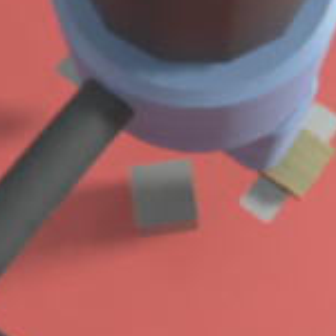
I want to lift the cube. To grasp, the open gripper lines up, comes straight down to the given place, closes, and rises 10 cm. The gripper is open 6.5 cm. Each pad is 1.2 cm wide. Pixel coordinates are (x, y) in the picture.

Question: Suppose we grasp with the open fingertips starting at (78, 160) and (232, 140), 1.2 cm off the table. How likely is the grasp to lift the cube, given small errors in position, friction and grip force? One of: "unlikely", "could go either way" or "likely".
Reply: could go either way
